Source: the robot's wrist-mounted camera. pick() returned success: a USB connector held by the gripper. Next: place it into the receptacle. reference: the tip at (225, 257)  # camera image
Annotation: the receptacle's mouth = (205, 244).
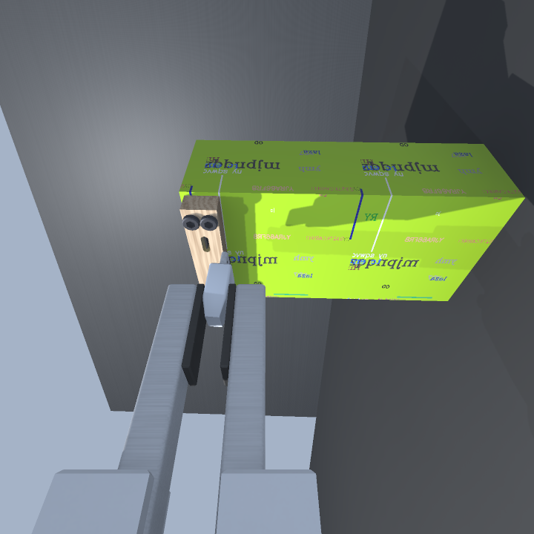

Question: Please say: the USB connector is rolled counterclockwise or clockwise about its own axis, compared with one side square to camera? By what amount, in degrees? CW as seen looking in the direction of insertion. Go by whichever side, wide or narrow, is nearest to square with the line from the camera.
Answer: 12° counterclockwise

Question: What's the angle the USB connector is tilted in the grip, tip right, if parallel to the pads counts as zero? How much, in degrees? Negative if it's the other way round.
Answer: 5

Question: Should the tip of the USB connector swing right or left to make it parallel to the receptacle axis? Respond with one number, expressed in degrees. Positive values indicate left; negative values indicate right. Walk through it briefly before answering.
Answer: Tip at (225, 257)
20 mm back along its center line: (217, 303)
If it were straight, that would be at (219, 300)
The difference has a component of 1.5 px left
At about 2.88 px/mm, that's 1.5 / 2.88 = 0.5 mm
Its back end leans asin(0.5 / 20) = 1° that way, so its tip points right
Answer: 1

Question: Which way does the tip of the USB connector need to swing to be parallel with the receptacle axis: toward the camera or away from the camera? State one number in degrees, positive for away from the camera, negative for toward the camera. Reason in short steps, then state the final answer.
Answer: Tip at (225, 257)
20 mm back along its center line: (217, 303)
If it were straight, that would be at (219, 300)
The difference has a component of 4.2 px away from the camera
At about 1.59 px/mm, that's 4.2 / 1.59 = 2.6 mm
Its back end leans asin(2.6 / 20) = 7° that way, so its tip points toward the camera
Answer: 7

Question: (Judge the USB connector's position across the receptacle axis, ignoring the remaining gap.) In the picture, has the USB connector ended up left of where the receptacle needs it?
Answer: No

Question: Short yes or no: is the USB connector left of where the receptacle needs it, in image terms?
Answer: No

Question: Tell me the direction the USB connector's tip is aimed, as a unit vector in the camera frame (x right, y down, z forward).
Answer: [0.08, -0.83, 0.54]

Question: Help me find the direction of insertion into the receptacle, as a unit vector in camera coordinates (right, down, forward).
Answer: [0.03, -0.76, 0.65]

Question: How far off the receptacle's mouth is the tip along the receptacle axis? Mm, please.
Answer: 6.7 mm

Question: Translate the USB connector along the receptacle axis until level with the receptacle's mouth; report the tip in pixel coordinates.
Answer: (227, 245)
